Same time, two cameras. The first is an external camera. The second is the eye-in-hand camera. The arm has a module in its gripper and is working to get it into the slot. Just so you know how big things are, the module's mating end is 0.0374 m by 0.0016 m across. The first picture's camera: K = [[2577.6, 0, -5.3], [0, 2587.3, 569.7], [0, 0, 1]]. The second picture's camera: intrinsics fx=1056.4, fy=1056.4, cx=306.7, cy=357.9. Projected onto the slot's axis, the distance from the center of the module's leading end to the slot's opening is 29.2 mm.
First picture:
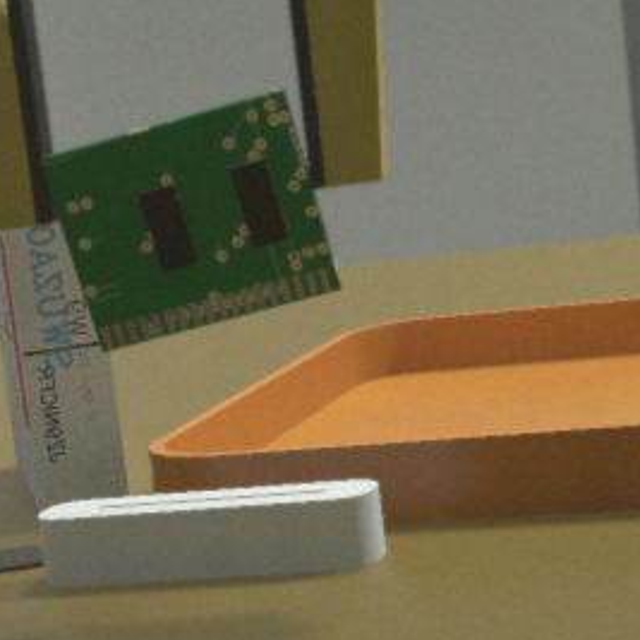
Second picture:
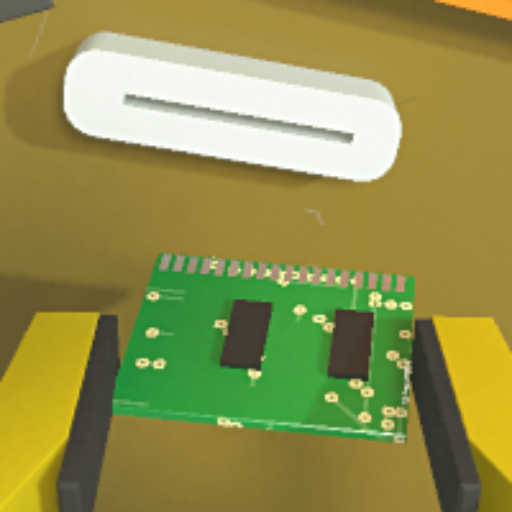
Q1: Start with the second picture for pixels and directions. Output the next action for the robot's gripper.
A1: Swing the module's tail end 9° right and 12° to the near side, pivoting on its leading end. Turn it 9° clockwise, as seen from its tail end. Move the module 7 mm left and 12 mm to the near side. Then push it straight in.
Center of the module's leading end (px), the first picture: [221, 320]
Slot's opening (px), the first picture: [209, 499]
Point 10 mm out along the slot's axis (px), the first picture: [201, 437]
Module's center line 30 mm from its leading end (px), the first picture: [162, 132]
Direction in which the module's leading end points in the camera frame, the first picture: [0.32, 0.88, 0.36]
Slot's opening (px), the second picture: [240, 119]
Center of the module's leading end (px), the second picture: [286, 267]
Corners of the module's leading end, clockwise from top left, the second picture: [159, 251], [415, 275], [413, 283], [159, 260]
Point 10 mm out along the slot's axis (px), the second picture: [239, 140]
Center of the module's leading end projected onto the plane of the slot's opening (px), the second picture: [281, 190]
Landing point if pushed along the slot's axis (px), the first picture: [245, 510]
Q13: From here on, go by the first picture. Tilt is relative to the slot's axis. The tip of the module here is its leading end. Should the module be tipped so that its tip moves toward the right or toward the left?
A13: Its tip should move toward the left.
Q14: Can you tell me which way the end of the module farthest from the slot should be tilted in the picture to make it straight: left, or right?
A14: Right
